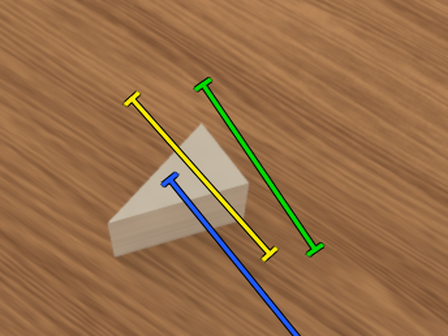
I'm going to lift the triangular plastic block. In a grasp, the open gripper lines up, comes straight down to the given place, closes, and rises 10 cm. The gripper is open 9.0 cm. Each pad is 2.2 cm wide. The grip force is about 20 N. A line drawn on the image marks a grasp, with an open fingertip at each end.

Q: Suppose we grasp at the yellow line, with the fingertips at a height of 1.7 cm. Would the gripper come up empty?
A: No.
